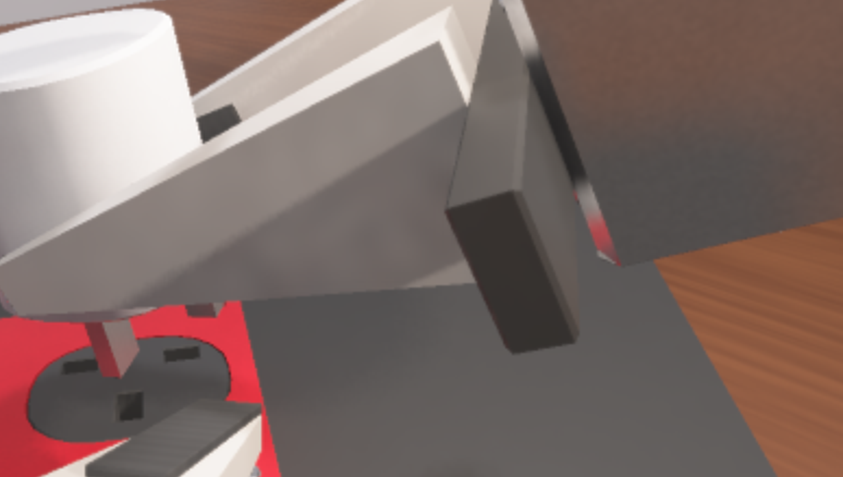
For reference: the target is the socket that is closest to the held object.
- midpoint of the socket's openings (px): (129, 383)
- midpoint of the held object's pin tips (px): (138, 340)
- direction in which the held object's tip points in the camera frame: [0.21, 0.87, 0.45]
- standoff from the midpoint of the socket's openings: 11.4 mm
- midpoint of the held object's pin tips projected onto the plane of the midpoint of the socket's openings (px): (145, 389)
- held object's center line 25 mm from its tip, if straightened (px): (121, 223)
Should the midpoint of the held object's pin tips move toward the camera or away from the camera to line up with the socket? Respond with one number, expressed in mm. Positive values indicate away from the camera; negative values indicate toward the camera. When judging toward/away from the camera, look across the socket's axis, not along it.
+3.1
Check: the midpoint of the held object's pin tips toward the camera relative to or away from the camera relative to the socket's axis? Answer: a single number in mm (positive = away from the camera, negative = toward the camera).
-3.1
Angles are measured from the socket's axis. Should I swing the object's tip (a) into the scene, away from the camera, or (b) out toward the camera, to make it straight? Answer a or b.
b
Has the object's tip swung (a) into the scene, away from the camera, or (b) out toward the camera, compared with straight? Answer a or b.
a
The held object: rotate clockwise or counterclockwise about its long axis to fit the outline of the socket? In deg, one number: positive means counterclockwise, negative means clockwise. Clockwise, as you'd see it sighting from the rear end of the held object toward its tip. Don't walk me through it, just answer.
+25
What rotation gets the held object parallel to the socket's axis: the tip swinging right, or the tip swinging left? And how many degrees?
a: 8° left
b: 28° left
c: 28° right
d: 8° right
a
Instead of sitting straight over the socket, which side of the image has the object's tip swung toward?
Right
